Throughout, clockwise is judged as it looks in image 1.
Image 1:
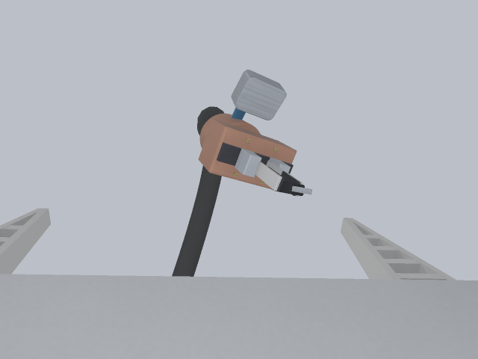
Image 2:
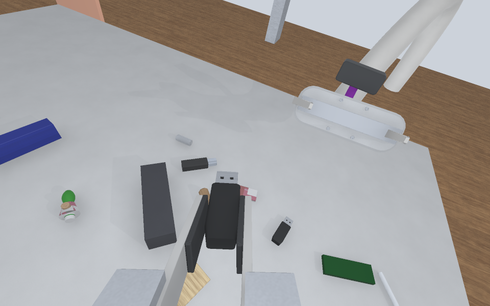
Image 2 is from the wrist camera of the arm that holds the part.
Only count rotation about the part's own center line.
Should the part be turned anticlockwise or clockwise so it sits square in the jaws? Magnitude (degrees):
Clockwise, 4 deg
